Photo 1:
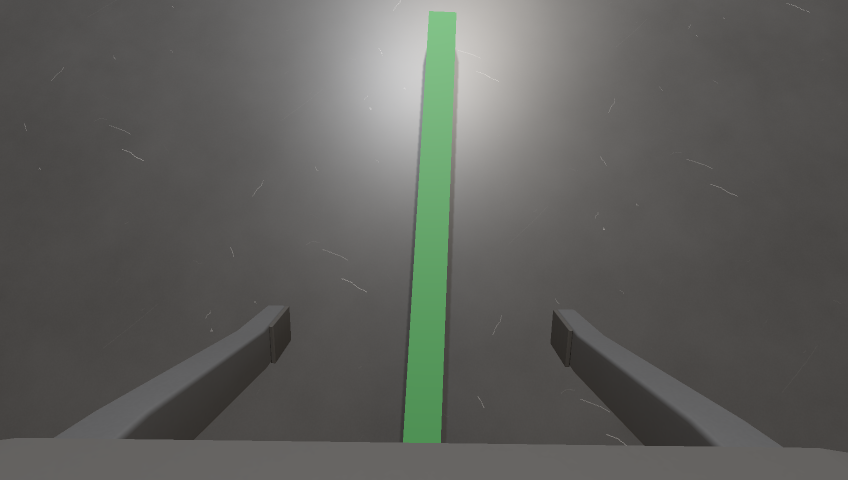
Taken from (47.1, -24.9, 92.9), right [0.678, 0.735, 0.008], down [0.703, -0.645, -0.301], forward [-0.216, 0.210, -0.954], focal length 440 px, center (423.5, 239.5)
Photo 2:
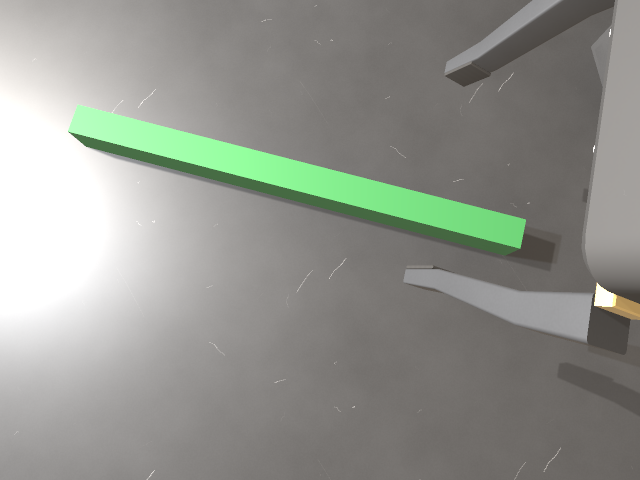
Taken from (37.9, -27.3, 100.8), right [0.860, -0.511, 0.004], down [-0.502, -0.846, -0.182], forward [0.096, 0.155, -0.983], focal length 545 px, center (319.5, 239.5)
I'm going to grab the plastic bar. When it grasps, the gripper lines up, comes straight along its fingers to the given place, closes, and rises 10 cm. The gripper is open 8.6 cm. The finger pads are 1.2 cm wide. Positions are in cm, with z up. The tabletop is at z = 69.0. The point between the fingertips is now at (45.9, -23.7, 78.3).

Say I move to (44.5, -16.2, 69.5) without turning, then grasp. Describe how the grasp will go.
A finger hits the plastic bar on the way in.

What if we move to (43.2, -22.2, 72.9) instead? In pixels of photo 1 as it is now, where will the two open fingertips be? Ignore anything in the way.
(314, 271) and (498, 274)

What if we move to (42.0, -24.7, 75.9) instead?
(226, 273) and (444, 276)

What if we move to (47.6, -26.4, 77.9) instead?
(259, 423) and (531, 427)

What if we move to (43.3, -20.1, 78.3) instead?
(326, 201) and (565, 205)
